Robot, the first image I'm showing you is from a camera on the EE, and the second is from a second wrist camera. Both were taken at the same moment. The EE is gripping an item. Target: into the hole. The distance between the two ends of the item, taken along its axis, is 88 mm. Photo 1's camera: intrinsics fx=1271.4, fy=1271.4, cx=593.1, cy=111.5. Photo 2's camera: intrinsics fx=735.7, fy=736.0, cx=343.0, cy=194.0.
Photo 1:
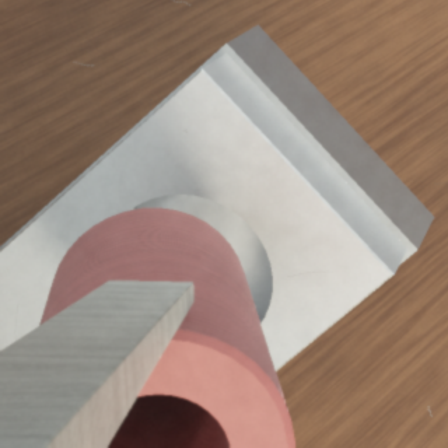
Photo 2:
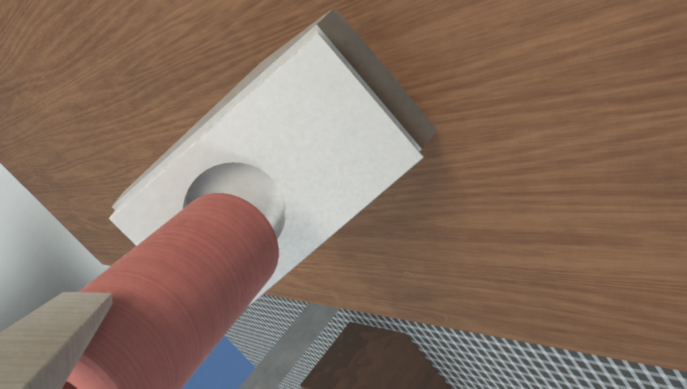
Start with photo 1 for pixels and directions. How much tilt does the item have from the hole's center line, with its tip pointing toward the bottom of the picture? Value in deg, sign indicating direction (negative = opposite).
7
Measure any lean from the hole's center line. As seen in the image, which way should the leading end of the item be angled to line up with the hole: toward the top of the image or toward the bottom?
top
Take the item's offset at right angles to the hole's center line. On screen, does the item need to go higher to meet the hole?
No
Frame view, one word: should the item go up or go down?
down
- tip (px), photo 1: (150,299)
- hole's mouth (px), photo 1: (187,277)
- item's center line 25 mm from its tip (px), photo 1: (151,335)
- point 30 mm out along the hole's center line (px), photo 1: (130,336)
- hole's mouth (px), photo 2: (234,212)
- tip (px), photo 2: (227,243)
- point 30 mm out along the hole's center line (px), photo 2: (229,238)
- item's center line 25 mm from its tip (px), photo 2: (191,279)
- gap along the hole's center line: 22.3 mm
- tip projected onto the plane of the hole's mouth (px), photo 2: (231,224)
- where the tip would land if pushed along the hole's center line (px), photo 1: (191,258)
